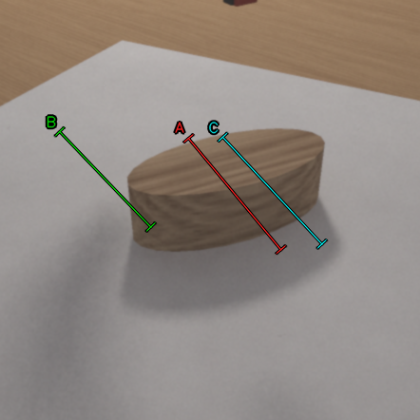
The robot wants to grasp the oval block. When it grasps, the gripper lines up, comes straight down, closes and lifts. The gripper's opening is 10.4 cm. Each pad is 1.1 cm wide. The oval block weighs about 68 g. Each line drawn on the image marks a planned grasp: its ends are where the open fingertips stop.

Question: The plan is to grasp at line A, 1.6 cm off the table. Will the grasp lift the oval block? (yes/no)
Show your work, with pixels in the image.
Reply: Open fingertips: [188, 138] and [280, 249]
Way in: clear.
The fingers overlap it by 1.6 cm from their tips.
Width at the pads: 4.5 cm
Once gripped, the pads press on it head-on.
Weight: about 68 g
Center of mass: [229, 187], 0.1 cm horizontally from the middle of where it's gripped
The pads can hold that.
Answer: yes
